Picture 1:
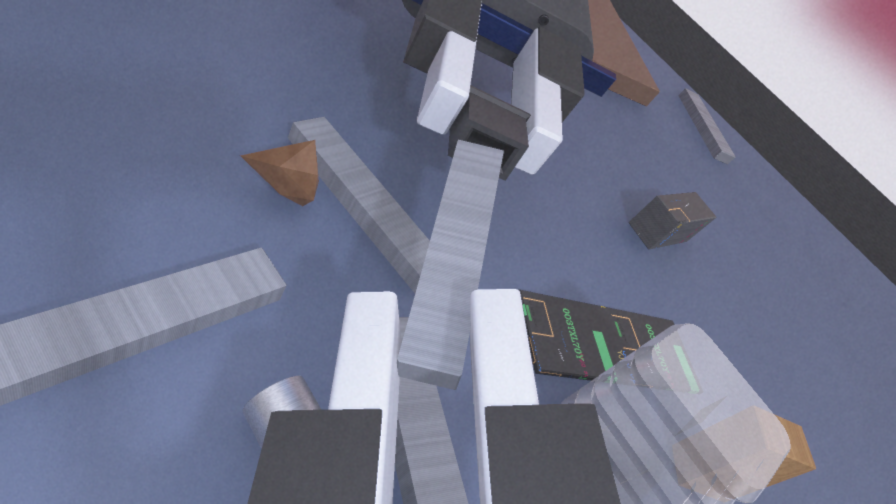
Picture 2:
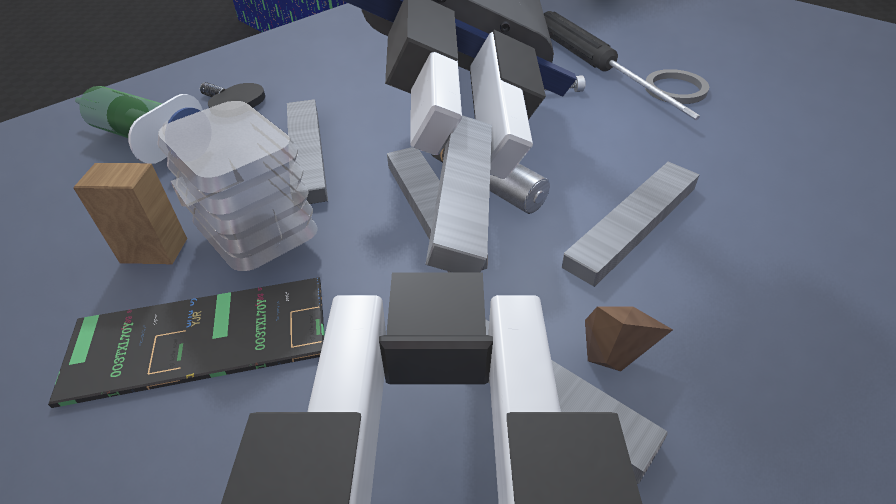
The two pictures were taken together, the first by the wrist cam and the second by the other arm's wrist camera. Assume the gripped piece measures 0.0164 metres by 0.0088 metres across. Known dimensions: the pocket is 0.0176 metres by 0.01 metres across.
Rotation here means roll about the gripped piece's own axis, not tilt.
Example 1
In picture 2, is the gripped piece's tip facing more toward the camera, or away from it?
Toward
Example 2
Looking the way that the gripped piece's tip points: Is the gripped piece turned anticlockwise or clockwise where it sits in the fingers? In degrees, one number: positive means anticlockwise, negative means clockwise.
-9.3
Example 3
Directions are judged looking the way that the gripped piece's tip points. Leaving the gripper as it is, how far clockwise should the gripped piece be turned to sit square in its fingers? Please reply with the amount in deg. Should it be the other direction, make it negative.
-9.3
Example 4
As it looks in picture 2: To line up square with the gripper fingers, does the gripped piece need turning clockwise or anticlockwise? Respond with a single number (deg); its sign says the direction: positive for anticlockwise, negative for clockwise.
-9.3
